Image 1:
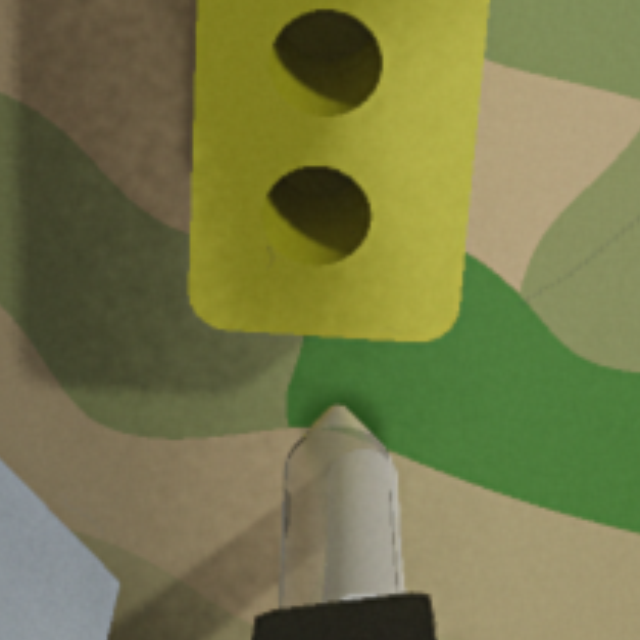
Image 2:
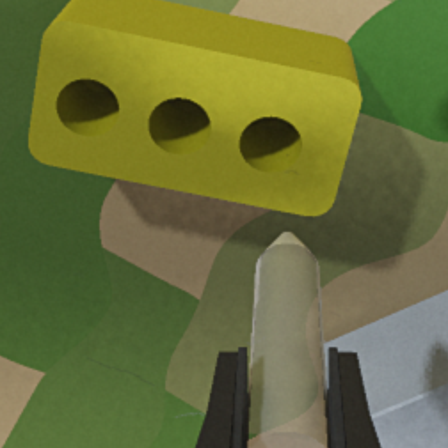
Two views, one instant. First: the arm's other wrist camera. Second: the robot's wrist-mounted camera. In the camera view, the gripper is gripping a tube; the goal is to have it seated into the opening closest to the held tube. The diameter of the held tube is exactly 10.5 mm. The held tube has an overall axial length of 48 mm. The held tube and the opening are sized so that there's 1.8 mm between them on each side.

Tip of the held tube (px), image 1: (337, 416)
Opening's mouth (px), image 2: (270, 144)
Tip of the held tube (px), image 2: (287, 238)
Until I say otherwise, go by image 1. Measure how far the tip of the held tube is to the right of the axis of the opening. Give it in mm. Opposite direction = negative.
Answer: 3.3
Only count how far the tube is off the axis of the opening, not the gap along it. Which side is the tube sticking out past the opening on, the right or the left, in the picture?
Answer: right
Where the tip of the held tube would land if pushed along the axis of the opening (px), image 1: (341, 238)
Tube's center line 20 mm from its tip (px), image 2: (287, 312)
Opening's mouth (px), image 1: (316, 216)
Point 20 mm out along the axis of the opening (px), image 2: (268, 192)
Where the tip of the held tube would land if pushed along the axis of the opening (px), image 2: (286, 134)
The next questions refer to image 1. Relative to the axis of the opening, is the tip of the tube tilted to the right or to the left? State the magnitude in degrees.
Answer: 1° left
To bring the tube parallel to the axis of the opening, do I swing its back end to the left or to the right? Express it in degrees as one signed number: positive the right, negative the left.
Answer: -1
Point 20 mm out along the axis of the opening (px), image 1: (312, 293)
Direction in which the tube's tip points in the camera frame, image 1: [-0.01, -0.30, 0.96]
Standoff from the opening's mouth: 39.6 mm
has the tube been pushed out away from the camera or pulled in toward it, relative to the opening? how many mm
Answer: pushed out away from the camera, 3.1 mm
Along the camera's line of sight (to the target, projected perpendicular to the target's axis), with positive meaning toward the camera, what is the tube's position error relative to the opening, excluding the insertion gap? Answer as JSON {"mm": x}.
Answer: {"mm": -3.1}
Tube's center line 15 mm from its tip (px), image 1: (339, 510)
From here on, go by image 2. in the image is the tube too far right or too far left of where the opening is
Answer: too far right
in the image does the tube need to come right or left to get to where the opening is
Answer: left
